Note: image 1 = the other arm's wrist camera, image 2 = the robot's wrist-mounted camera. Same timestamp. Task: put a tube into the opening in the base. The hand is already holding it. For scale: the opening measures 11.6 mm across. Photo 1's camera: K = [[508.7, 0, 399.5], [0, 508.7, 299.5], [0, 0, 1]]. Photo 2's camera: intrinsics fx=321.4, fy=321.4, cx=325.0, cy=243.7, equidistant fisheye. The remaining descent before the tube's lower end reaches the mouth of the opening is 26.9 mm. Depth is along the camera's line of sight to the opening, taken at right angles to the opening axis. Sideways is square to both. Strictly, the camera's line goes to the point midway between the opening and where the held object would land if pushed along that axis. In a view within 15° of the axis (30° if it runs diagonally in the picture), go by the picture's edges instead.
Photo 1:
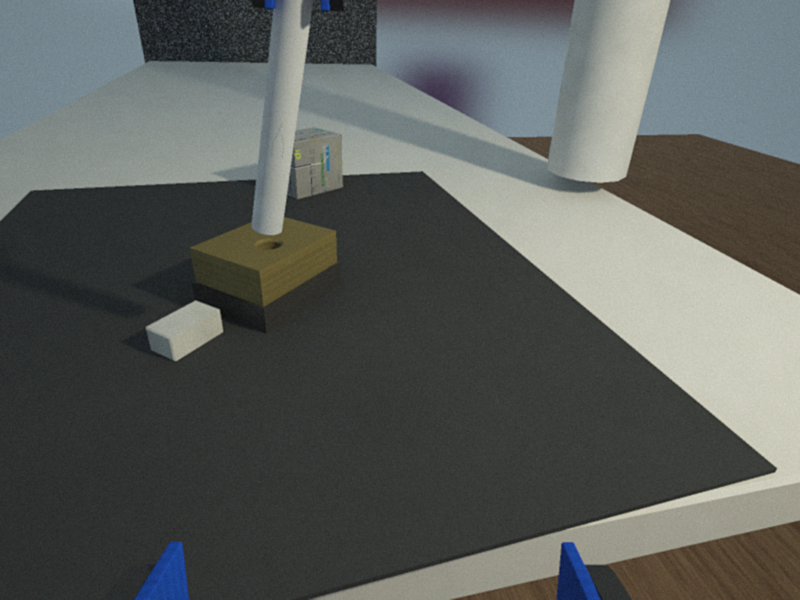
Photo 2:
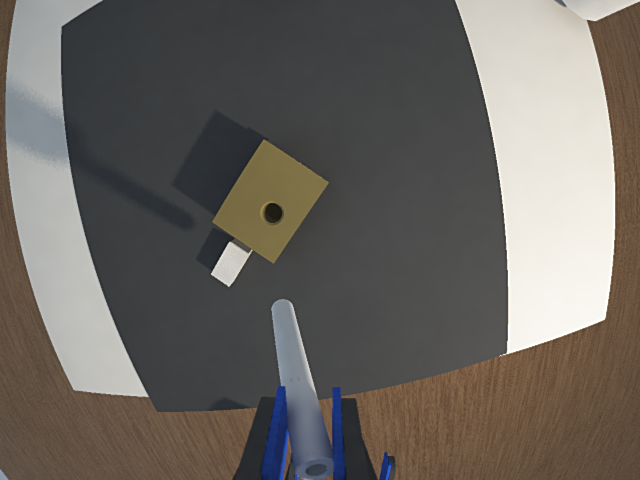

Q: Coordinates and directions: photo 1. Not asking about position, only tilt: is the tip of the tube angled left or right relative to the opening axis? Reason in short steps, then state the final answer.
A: Tip at [266, 227]
50 mm back along its center line: [282, 94]
If it were straight, that would be at [252, 88]
The difference has a component of 28.9 px right
At about 3.06 px/mm, that's 28.9 / 3.06 = 9.4 mm
Its rear end leans asin(9.4 / 50) = 11° that way, so its tip points left
Answer: Left
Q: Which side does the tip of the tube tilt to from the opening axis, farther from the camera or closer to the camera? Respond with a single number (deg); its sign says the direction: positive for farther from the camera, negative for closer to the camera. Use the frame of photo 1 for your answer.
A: +5
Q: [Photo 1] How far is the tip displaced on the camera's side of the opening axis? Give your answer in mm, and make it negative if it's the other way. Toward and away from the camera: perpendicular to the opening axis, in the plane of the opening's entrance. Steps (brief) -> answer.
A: Tip at [266, 227], opening at [268, 243]
Gap along the axis ≈ 26.9 mm
Pushed straight in, it lands at [273, 289]
Its miss has a component of 45.1 px closer to the camera
Scale that way ≈ 0.96 px/mm
Offset = 45.1 / 0.96 = 47.0 mm
Answer: +47.0
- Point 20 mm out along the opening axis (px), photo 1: [264, 204]
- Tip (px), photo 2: [282, 309]
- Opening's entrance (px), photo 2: [271, 213]
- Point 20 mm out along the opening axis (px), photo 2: [265, 217]
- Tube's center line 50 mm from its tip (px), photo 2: [293, 366]
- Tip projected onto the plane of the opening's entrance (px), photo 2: [288, 290]
